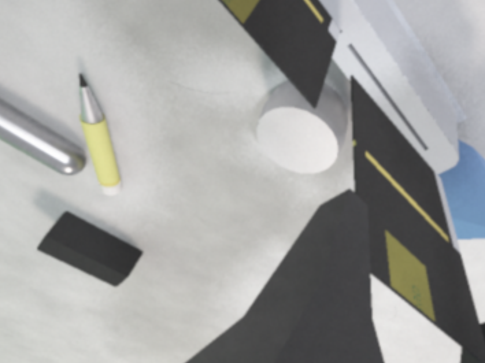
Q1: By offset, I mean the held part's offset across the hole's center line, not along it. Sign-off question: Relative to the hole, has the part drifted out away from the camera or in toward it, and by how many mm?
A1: In toward the camera, 2.7 mm
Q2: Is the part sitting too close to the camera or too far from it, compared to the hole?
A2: Too close
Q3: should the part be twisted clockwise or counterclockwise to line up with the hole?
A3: clockwise
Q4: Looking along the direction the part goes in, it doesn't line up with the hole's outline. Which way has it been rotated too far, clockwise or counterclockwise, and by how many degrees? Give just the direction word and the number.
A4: counterclockwise 2
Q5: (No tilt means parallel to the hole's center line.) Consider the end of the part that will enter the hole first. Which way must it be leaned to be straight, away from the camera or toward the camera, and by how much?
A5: Toward the camera, 5°
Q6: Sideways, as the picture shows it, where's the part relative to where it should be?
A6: Too far right
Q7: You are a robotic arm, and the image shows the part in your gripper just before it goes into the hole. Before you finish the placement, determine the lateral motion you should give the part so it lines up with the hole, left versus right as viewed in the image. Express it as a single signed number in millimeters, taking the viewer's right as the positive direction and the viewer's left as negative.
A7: -4.2 mm
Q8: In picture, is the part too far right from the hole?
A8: Yes
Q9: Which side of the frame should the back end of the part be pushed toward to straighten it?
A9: Left
